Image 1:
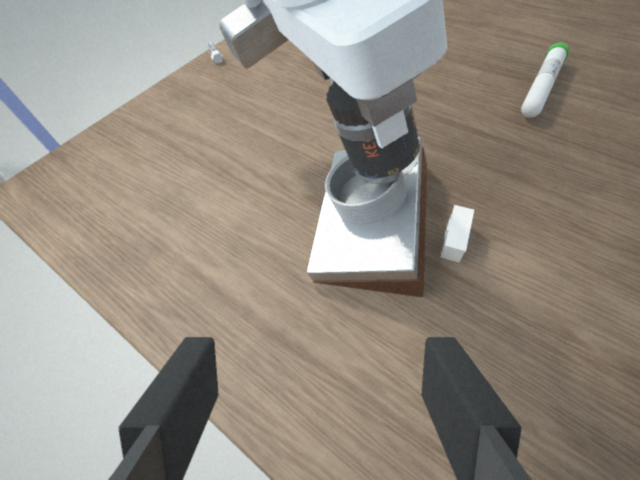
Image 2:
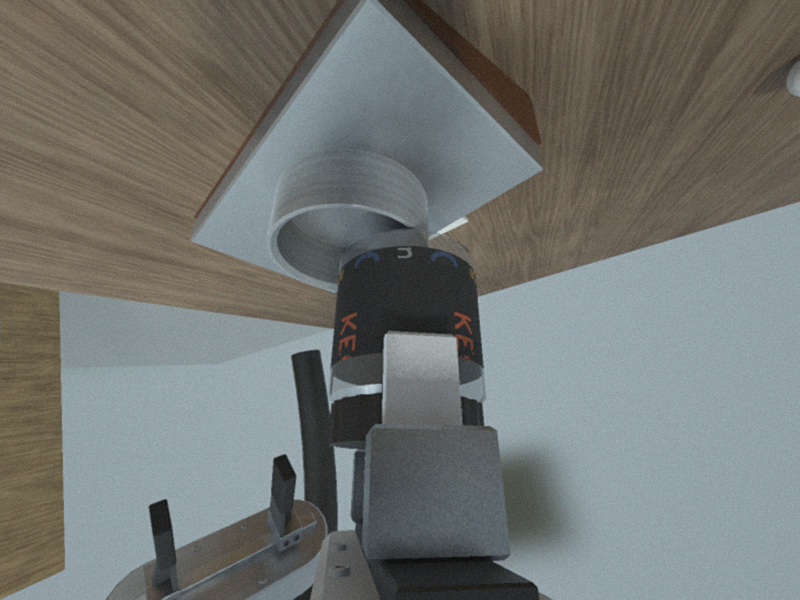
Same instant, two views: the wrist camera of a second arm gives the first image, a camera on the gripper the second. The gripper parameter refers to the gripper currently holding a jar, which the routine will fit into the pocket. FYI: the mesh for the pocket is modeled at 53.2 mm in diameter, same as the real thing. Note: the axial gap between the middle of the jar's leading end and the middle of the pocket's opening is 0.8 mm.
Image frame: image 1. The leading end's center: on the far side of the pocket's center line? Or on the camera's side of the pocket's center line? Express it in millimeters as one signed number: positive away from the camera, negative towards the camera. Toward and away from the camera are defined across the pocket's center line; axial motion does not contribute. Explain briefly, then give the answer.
Image 1: leading end at [386, 160], pocket at [361, 175]
Image 2: leading end at [407, 265], pocket at [349, 257]
Let g be the gap along the axis, d the offset away from image 1's camera, and s the offset to the right in image 1
s ≈ 21.4 mm
In image 1 it looks 3.0 mm out along the axis: 0.75 g + 0.67 d - 0.04 s = 3.0
In image 2 it looks 1.1 mm out along the axis: 0.85 g - 0.51 d + 0.13 s = 1.1
Solving: g = 0.9 mm, d = 4.8 mm
Answer: 4.8
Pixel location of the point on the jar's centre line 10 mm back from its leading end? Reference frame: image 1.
[383, 150]
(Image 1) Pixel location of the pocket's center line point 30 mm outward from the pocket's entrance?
[349, 145]
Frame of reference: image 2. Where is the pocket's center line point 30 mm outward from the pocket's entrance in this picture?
[344, 332]
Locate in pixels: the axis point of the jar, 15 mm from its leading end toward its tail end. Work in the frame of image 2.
[407, 300]
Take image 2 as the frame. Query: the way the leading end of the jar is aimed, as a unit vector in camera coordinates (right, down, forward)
[0.01, -0.91, 0.42]
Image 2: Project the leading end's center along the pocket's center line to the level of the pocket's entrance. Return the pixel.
[407, 263]
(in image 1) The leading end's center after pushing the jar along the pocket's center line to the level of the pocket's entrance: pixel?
[387, 160]
